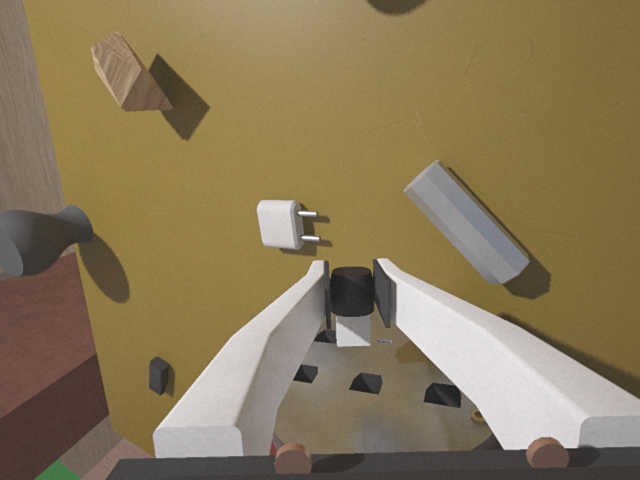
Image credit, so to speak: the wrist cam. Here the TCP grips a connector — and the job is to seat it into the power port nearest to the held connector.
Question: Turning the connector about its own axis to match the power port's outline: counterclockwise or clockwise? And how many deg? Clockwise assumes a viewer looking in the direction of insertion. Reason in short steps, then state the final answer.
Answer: Across its tip, its midline runs from (336, 340) to (368, 339)
Matched to the power port, that would run from (338, 337) to (368, 342)
So it's rolled about 25° counterclockwise
So: clockwise, 25°
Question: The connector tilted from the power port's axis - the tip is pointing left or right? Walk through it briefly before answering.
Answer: Tip at (352, 340)
30 mm back along its center line: (351, 279)
If it were straight, that would be at (340, 284)
The difference has a component of 11.5 px right
At about 2.2 px/mm, that's 11.5 / 2.2 = 5.2 mm
Its rear end leans asin(5.2 / 30) = 10° that way, so its tip points left
So: left
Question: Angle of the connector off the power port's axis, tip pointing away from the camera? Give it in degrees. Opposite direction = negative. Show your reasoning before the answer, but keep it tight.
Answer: If it were straight, the connector would be seen about 55° from end-on
It's seen about 63° from end-on
Its rear end leans 63 - 55 = 8° away from the camera, so its tip points towards the camera
So: -8
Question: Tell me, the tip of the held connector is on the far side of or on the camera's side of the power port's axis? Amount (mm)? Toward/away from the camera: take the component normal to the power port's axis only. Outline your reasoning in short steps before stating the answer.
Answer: Tip at (352, 340), power port at (367, 382)
Gap along the axis ≈ 27.9 mm
Pushed straight in, it lands at (362, 386)
Its miss has a component of 3.0 px towards the camera
Scale that way ≈ 1.45 px/mm
Offset = 3.0 / 1.45 = 2.1 mm
So: camera's side, 2.1 mm
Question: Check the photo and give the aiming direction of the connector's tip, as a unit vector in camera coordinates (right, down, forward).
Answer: [0.03, 0.98, 0.19]
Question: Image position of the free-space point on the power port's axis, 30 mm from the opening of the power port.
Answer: (356, 332)
